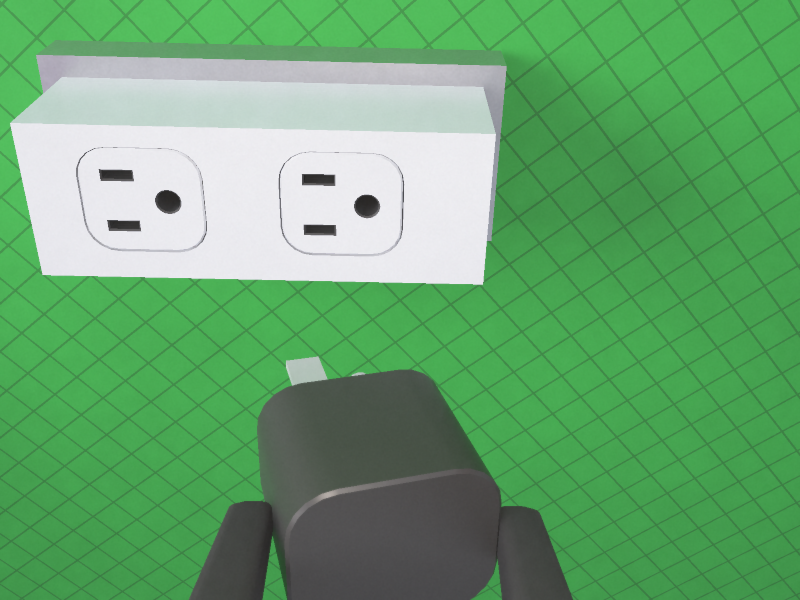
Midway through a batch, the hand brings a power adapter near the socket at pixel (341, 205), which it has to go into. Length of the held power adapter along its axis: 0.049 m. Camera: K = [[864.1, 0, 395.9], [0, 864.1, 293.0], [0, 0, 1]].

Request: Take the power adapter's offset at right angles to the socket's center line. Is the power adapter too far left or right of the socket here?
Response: right

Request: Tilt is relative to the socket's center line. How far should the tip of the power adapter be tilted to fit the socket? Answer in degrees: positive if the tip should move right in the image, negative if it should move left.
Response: +15°

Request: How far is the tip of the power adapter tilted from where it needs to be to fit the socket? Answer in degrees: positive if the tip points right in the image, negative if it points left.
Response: -15°

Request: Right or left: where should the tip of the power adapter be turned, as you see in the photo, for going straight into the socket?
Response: right

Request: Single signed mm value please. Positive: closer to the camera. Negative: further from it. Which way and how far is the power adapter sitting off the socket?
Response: -17.8

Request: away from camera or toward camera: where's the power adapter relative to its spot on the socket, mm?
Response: away from camera, 17.8 mm

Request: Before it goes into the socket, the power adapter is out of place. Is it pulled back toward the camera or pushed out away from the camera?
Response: Pushed out

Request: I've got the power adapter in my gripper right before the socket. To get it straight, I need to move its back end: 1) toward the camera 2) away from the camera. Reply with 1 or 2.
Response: 2
